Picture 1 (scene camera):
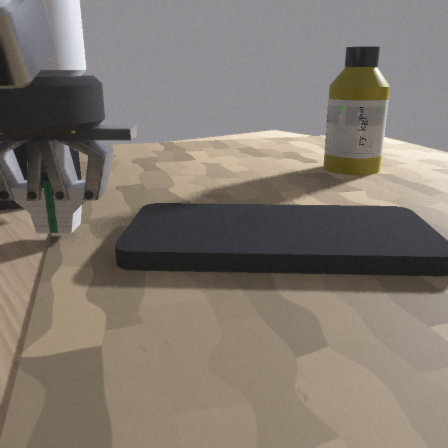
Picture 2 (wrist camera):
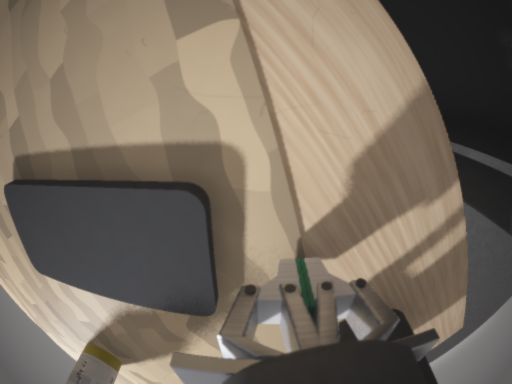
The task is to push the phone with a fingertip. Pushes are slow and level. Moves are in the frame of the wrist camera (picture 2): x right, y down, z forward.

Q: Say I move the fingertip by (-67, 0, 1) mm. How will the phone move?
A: It slides along with almost no turn.

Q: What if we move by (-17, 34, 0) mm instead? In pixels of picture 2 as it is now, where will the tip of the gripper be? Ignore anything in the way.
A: (262, 328)

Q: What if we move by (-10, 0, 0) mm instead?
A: (277, 271)

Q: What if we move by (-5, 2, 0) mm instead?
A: (287, 275)

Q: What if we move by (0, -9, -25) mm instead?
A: (311, 270)
